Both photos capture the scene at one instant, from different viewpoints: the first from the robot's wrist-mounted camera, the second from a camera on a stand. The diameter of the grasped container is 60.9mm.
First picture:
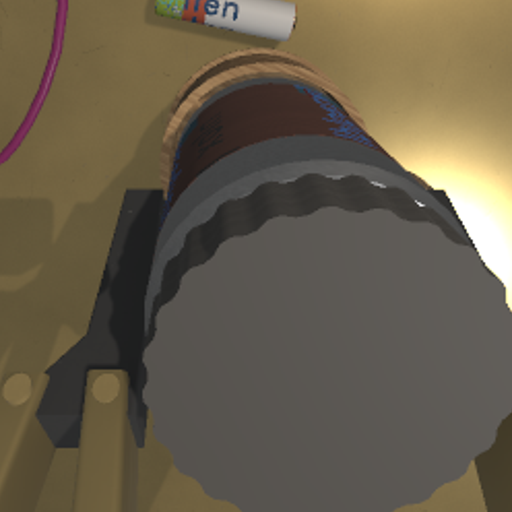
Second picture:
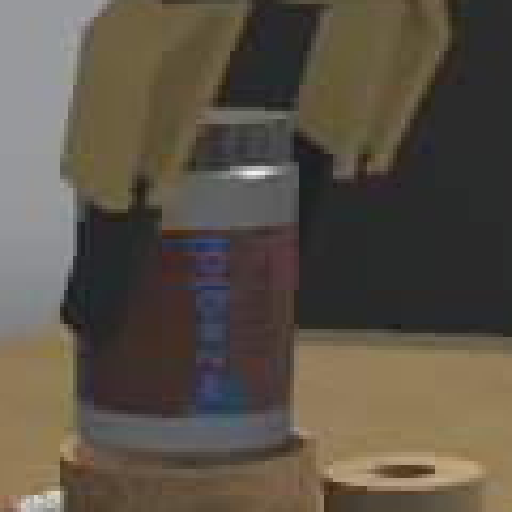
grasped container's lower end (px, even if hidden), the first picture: (267, 166)
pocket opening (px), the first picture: (266, 168)
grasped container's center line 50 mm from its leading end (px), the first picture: (291, 245)
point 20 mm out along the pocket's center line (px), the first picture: (272, 190)
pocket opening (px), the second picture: (186, 445)
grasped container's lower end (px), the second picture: (182, 435)
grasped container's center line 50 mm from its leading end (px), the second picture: (184, 258)
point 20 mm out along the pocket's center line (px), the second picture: (184, 375)
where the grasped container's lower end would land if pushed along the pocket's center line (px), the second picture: (182, 444)
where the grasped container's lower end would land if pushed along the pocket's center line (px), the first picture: (266, 164)

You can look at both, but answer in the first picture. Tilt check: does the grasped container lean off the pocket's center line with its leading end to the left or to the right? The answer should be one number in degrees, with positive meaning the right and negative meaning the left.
0

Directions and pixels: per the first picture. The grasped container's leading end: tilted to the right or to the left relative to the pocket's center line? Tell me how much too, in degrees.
0°

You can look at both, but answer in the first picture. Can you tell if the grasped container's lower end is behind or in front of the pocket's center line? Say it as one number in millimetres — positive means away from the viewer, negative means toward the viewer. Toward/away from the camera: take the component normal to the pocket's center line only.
-2

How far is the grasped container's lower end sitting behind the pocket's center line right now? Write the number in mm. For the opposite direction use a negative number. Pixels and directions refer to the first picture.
-2

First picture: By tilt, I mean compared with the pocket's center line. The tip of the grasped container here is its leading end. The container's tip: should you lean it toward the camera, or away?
away

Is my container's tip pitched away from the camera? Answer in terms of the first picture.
No.
